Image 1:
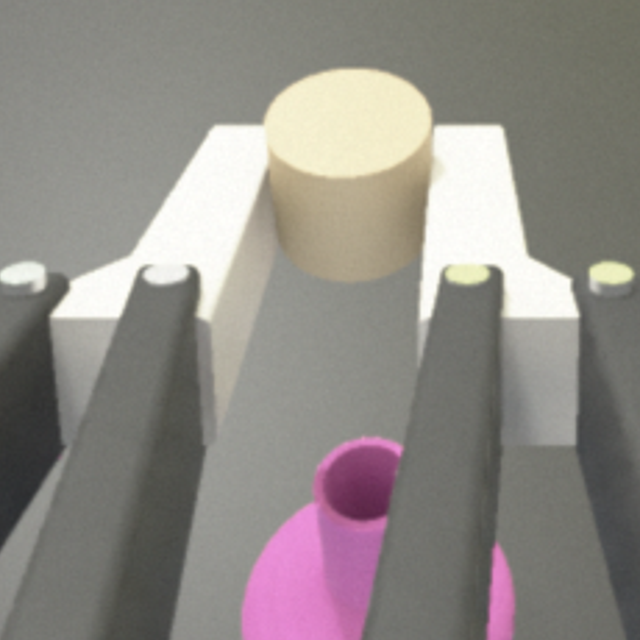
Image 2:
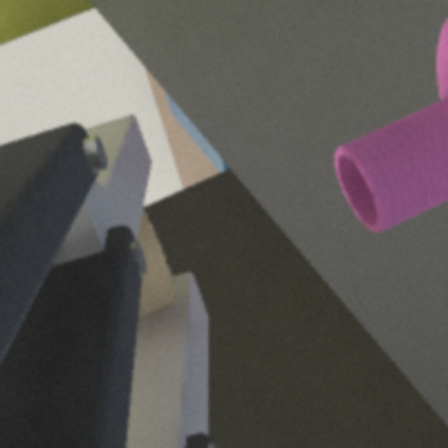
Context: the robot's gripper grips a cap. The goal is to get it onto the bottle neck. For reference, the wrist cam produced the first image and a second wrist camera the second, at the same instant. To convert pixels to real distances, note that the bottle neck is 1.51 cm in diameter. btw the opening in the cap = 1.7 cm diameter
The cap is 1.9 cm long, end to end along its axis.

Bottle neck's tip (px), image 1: [366, 482]
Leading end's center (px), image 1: [355, 225]
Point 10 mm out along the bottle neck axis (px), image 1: [362, 437]
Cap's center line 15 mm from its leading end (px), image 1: [349, 143]
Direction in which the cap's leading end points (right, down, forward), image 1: [0.00, 0.82, 0.57]
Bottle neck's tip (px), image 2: [357, 190]
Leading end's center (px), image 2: [151, 242]
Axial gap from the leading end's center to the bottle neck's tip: 32 mm
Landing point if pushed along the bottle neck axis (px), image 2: [314, 168]
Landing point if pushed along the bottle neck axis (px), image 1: [368, 376]

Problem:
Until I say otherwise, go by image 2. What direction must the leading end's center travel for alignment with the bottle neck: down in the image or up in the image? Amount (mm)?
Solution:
Down, 6 mm

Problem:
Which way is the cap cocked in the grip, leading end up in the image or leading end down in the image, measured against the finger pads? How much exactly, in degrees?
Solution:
Can't tell exactly from this view: somewhere between 25.0° up and 35.0° down. I'd look again from closer, or from another side.

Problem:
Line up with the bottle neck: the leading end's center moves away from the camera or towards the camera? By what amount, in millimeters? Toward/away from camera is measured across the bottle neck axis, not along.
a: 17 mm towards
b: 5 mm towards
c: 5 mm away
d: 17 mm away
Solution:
a

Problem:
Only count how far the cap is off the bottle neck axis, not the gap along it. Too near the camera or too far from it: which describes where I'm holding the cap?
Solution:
Too far from it.
